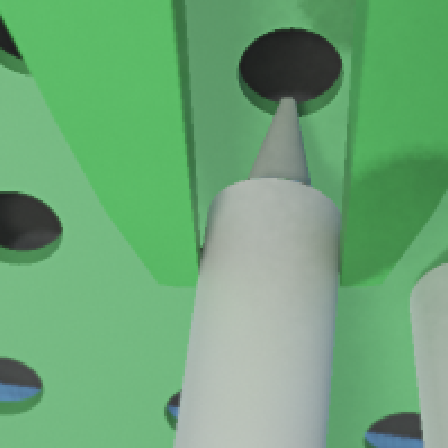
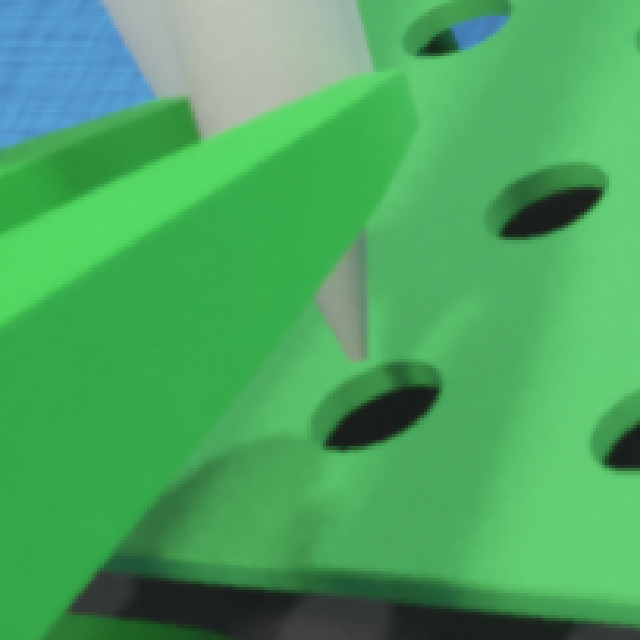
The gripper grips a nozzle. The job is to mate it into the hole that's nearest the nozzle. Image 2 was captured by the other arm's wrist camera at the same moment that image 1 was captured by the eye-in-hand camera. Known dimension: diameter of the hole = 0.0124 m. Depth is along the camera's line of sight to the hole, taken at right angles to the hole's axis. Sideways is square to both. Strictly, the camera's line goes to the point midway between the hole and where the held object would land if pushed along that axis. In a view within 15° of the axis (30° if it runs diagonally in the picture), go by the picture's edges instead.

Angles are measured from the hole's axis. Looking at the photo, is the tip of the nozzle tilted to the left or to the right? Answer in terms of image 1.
To the right.
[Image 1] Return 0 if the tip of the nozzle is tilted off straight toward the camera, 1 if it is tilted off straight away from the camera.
0
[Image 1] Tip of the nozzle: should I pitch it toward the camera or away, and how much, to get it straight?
Away, 13°
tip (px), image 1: [288, 102]
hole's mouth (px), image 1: [290, 73]
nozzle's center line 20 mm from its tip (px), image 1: [272, 243]
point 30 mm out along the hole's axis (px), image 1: [293, 242]
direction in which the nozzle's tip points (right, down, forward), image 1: [0.09, -0.84, 0.54]
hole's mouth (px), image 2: [375, 405]
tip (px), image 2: [358, 358]
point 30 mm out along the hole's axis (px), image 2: [218, 124]
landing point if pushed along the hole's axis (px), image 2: [382, 400]
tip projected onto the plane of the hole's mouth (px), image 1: [287, 78]
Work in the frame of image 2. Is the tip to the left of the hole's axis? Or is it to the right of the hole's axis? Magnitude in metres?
right, 0.001 m
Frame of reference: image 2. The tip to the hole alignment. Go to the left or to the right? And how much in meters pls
left, 0.001 m
